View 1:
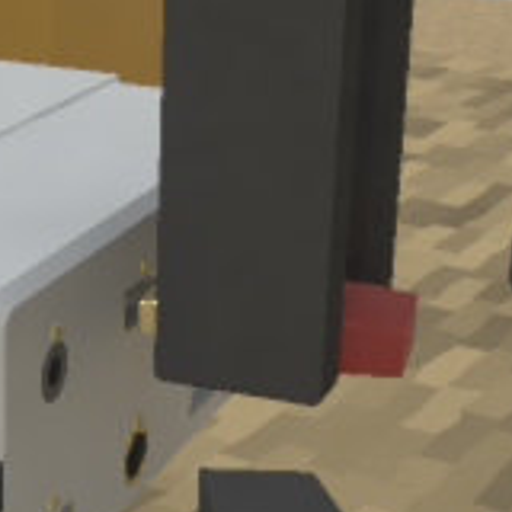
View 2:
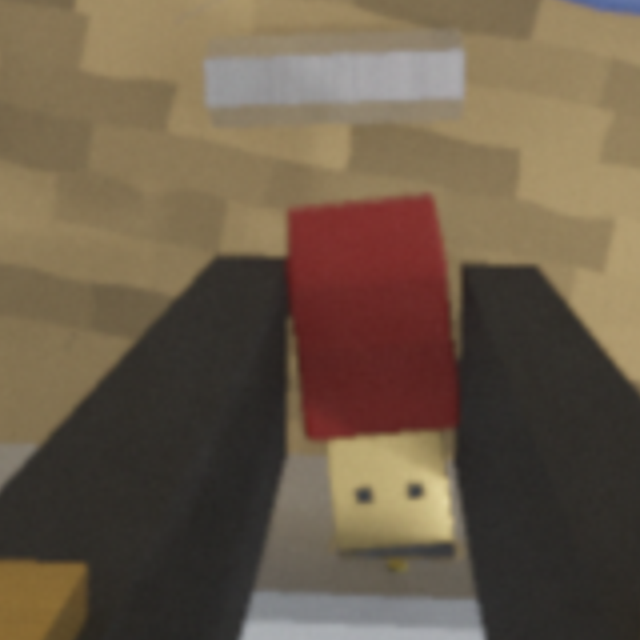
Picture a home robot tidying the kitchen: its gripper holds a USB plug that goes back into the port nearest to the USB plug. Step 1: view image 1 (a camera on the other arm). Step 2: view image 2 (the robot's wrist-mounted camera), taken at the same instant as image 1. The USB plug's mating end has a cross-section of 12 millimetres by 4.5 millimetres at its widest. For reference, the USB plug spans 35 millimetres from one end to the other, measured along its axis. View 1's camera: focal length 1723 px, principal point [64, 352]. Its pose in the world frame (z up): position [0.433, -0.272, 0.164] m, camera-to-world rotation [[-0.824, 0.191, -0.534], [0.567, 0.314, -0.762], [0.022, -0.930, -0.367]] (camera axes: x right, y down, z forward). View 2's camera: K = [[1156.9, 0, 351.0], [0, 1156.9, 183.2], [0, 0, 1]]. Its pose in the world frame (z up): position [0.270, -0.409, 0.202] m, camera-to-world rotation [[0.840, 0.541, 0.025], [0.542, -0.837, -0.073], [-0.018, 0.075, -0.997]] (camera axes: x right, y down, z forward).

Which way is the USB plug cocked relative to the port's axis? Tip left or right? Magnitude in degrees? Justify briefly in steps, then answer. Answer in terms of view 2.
Tip at [395, 538]
30 mm back along its center line: [365, 254]
If it were straight, that would be at [405, 253]
The difference has a component of 39.5 px left
At about 9.78 px/mm, that's 39.5 / 9.78 = 4.0 mm
Its back end leans asin(4.0 / 30) = 8° that way, so its tip points right
Answer: 8 deg right
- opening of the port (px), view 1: [141, 301]
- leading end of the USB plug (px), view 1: [148, 302]
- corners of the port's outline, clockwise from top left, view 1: [125, 298], [159, 271], [158, 304], [123, 333]
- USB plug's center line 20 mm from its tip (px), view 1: [294, 320]
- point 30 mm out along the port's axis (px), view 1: [356, 338]
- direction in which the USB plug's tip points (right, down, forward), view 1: [-0.96, -0.13, 0.26]
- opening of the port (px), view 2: [395, 547]
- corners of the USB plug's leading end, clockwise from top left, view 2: [338, 535], [451, 525], [454, 541], [337, 552]
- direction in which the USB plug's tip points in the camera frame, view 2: [0.10, 0.99, 0.07]
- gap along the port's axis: 0.9 mm
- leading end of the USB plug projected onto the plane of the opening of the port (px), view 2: [394, 547]
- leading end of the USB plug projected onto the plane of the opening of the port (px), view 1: [142, 301]
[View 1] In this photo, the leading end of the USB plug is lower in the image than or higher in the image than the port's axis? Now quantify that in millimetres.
0.0 mm
